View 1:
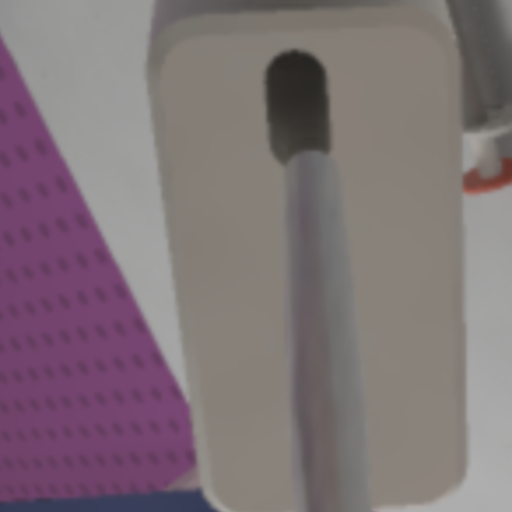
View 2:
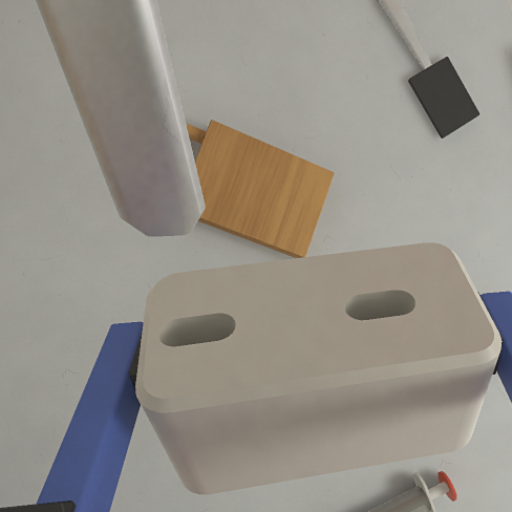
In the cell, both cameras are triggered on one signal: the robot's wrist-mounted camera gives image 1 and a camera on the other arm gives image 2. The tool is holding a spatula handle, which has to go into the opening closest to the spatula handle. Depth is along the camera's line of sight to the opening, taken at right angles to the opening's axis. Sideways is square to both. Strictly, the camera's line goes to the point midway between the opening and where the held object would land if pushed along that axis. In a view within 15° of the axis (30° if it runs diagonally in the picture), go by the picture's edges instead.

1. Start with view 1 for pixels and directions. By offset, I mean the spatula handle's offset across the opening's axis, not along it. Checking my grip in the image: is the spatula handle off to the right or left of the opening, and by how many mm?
Right, 0.6 mm

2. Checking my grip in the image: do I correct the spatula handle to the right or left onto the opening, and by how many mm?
Left, 0.6 mm

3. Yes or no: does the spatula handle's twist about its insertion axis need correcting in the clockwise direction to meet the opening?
No

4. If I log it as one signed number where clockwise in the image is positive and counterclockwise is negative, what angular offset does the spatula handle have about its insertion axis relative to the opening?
6.1°
